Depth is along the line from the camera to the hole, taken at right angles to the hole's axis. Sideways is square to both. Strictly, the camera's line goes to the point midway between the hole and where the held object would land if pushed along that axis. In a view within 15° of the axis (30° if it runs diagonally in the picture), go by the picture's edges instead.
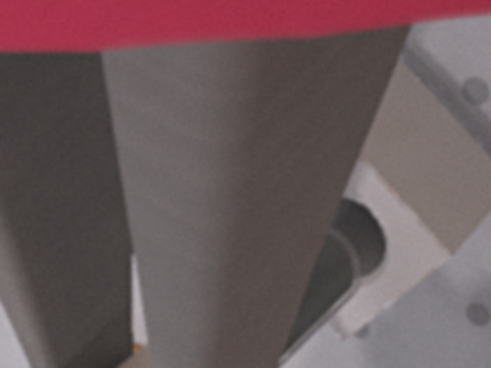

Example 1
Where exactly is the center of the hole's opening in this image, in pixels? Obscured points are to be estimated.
[342, 240]

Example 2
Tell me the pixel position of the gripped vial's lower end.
[323, 261]

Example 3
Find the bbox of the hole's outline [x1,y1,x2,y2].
[302, 198, 382, 281]

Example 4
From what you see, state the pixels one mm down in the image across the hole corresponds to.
5.4

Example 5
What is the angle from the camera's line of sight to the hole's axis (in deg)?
36°

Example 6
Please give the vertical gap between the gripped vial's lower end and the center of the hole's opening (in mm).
8.9 mm

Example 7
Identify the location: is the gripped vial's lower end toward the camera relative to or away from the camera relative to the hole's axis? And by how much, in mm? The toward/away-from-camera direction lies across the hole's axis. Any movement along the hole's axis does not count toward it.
Toward, 0.3 mm

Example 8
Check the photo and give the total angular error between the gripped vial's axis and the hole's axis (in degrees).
0°
